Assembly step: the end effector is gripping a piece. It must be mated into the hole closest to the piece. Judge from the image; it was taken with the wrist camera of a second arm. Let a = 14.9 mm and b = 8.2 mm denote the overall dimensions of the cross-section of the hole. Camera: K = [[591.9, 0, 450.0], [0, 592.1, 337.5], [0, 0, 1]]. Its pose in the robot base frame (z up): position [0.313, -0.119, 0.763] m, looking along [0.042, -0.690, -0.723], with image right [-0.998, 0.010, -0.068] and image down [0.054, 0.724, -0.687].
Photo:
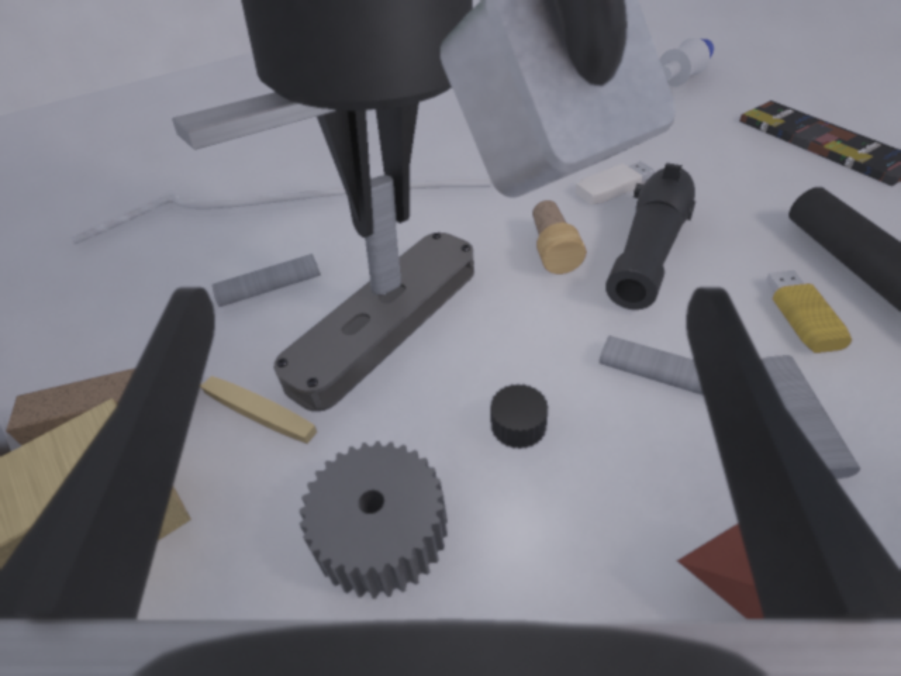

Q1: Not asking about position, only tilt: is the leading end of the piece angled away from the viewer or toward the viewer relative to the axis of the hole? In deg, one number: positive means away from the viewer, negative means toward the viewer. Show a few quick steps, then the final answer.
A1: Leading end at (386,287)
50 mm back along its center line: (375,186)
If it were straight, that would be at (367,191)
The difference has a component of 5.0 px away from the viewer
At about 1.36 px/mm, that's 5.0 / 1.36 = 3.7 mm
Its top leans asin(3.7 / 50) = 4° that way, so its leading end points toward the viewer
Answer: -4
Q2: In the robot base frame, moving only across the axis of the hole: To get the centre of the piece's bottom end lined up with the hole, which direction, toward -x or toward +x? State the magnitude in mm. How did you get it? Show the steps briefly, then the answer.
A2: Move to the right ≈ 2.2 mm, along [-0.98, -0.19, 0.00]
Move away from the viewer ≈ -1.8 mm, along [0.19, -0.98, 0.00]
x: 2.2 × -0.98 + -1.8 × 0.19 = -2.5 mm
Answer: -x, 2.5 mm
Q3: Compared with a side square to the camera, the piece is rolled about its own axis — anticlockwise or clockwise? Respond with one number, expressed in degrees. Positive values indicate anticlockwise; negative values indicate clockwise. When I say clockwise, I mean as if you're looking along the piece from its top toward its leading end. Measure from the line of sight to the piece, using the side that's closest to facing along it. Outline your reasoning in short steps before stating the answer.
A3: Across its leading end, its midline runs from (372,293) to (399,281)
Square to the camera, that would run from (370,288) to (402,285)
So it's rolled about 31° anticlockwise
Answer: +31
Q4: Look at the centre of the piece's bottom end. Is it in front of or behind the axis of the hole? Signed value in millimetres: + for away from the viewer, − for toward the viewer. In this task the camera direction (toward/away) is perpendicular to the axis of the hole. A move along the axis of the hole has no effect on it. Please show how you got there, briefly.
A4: Leading end at (386,287), hole at (392,293)
Gap along the axis ≈ 2.7 mm
Pushed straight in, it lands at (387,291)
Its miss has a component of 2.5 px away from the viewer
Scale that way ≈ 1.44 px/mm
Offset = 2.5 / 1.44 = 1.7 mm
Answer: +1.7
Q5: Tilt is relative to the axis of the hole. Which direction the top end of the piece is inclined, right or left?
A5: It is inclined to the right.
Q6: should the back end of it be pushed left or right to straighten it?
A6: left
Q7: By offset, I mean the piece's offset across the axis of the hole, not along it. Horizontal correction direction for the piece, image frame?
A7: right
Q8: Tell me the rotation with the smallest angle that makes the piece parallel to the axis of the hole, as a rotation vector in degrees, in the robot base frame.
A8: [-5, 3, 0]
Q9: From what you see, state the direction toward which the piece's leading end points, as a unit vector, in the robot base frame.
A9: [0.06, 0.09, -0.99]
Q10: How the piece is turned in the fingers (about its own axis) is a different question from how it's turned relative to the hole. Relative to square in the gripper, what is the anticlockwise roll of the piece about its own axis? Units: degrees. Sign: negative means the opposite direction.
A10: 0
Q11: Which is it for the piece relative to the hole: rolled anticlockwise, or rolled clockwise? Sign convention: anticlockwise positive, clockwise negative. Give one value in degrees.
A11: -13
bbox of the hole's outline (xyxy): [378, 283, 405, 303]
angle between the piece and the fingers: 0 degrees
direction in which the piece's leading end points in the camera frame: [0.01, 0.75, 0.66]
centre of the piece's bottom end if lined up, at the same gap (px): (391,288)
